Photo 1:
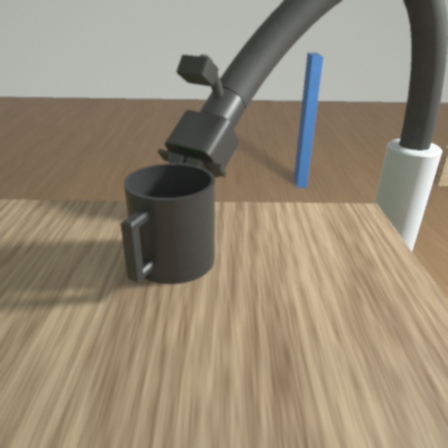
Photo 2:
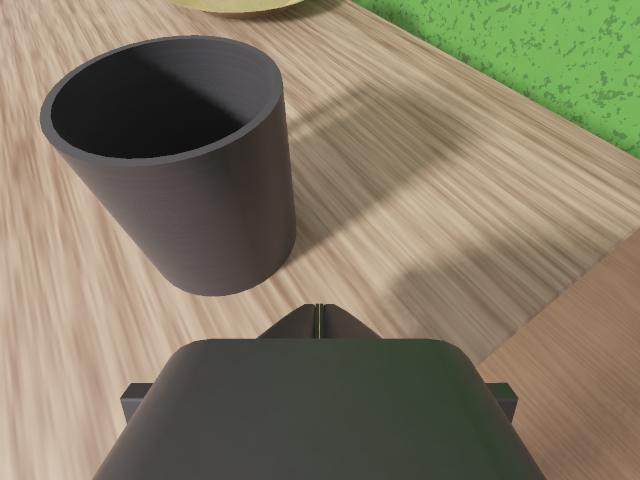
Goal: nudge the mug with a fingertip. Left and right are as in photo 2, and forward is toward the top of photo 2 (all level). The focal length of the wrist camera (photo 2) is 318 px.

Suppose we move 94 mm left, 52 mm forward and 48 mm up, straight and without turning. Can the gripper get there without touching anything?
No.

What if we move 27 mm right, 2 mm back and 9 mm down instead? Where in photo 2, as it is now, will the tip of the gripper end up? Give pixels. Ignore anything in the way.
[382, 324]

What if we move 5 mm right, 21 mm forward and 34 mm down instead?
[328, 300]

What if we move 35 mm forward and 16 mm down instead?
[319, 261]

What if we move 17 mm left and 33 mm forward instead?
[283, 246]
